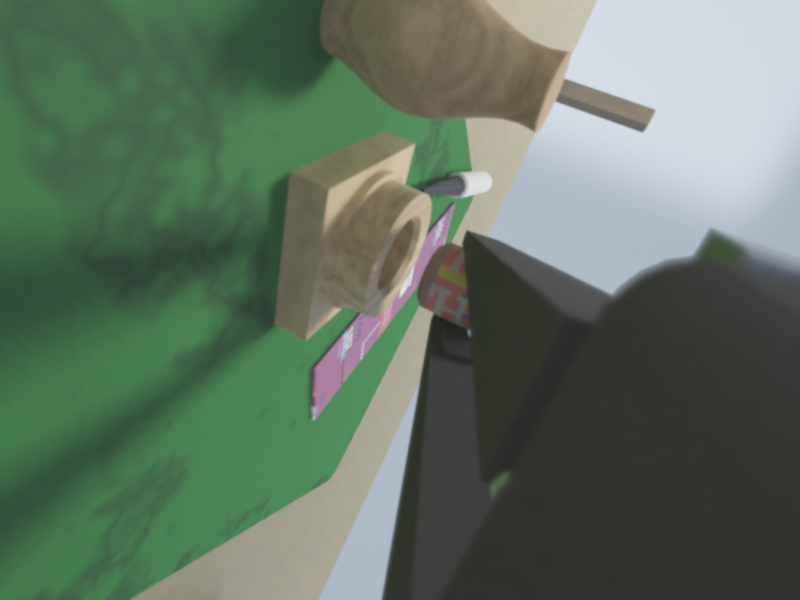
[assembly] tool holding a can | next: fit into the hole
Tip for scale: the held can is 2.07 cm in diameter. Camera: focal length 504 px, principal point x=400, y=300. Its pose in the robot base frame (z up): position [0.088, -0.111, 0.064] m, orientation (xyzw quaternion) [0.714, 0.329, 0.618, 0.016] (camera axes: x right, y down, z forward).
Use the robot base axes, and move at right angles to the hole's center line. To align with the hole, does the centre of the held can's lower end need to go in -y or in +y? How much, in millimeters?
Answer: 2.0 mm -y
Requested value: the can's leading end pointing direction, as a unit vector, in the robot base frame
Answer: [0.00, 0.00, -1.00]
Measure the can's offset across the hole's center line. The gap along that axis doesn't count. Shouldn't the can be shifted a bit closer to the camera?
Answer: Yes
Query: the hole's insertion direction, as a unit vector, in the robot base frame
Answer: [0.00, 0.00, -1.00]
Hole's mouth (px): x=400, y=257
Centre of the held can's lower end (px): x=430, y=271
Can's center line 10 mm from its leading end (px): x=460, y=286
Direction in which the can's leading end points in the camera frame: [-0.87, -0.43, 0.24]
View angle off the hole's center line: 74°
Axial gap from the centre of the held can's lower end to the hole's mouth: 8.9 mm
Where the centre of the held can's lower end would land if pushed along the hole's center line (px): x=403, y=259
